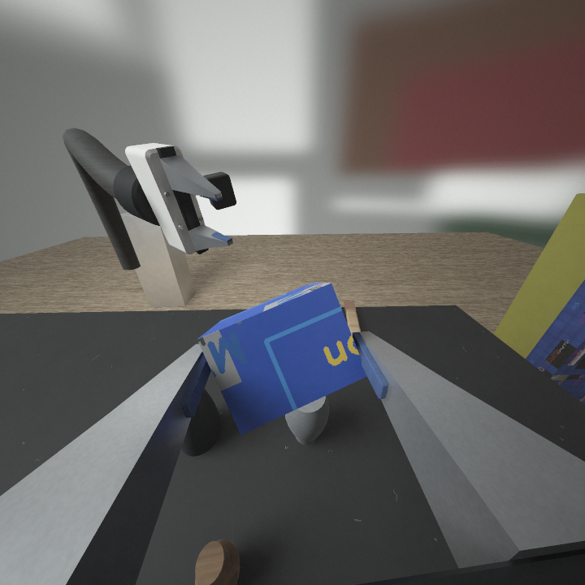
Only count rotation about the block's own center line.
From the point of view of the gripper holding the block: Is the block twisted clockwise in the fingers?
no
